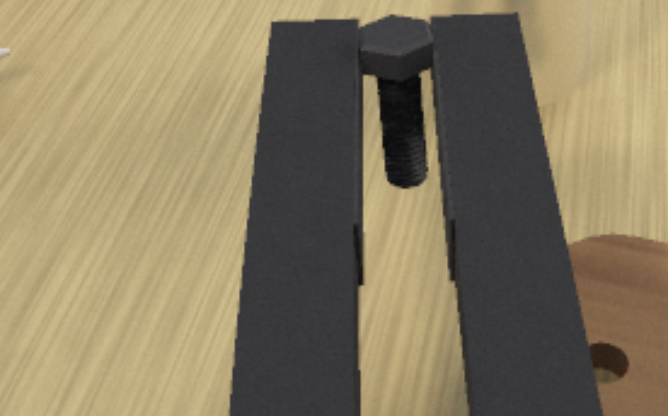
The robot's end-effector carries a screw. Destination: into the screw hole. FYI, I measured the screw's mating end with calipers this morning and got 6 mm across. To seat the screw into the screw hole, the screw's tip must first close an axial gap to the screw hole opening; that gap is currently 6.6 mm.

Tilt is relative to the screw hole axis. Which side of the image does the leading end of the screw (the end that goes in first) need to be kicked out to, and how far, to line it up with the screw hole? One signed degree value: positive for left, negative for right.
2.9°
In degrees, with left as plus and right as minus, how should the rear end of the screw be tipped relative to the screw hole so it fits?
-2.9°
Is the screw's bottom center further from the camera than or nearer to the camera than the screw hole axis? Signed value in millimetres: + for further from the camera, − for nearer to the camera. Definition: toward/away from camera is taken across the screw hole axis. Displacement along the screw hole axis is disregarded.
26.7
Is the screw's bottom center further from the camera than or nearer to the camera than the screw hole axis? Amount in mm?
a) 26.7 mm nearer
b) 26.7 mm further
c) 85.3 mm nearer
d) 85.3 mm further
b
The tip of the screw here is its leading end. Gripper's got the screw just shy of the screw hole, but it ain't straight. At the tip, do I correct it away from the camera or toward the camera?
Away
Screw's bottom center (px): (407, 176)
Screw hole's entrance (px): (602, 362)
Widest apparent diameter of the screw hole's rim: 53 px
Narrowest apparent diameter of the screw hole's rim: 41 px
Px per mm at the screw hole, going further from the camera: 6.2
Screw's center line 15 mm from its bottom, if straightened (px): (403, 91)
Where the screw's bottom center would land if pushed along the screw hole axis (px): (408, 210)
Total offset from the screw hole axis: 37.5 mm
